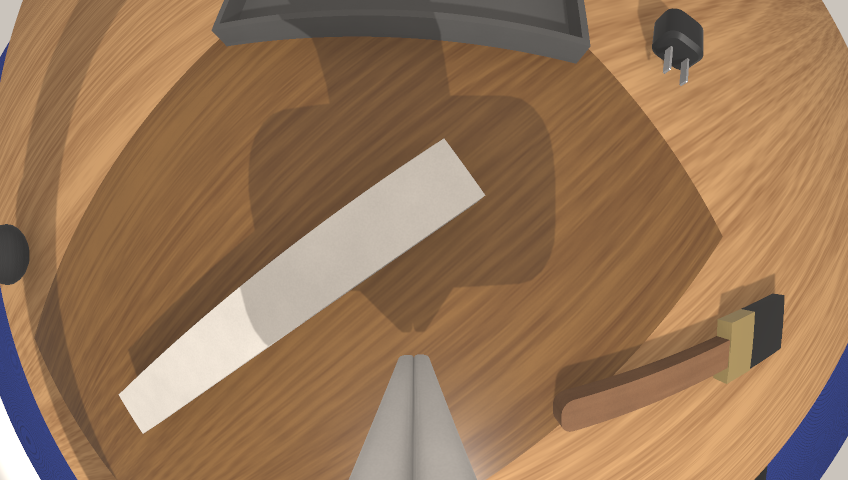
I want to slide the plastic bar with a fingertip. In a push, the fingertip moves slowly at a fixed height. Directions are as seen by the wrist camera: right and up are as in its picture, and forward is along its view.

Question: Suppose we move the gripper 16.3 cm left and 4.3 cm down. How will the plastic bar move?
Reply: It slides, and turns clockwise by about 10° (seen from above).

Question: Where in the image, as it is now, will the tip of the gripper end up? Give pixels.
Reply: (139, 397)

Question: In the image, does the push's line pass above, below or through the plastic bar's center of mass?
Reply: Below it
